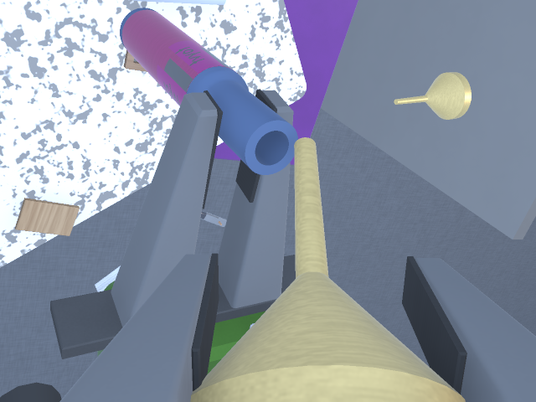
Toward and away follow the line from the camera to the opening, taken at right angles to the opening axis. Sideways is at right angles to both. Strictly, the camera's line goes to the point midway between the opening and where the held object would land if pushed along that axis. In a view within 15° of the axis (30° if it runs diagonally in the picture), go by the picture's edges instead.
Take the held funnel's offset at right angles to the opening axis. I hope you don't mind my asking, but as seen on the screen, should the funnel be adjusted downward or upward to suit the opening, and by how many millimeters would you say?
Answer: Downward, 6.2 mm
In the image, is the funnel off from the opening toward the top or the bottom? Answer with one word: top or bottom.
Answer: top
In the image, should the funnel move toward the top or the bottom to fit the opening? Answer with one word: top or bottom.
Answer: bottom
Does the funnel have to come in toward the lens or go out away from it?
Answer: in
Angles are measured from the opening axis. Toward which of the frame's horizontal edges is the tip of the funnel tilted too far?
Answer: Toward the top edge
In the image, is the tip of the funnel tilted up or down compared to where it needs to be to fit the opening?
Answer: up
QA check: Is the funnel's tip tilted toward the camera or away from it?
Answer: The tip is tilted 8° away from the camera.
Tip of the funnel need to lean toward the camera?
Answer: Yes
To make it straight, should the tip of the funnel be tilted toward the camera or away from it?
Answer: The tip should be tilted 8° toward the camera.
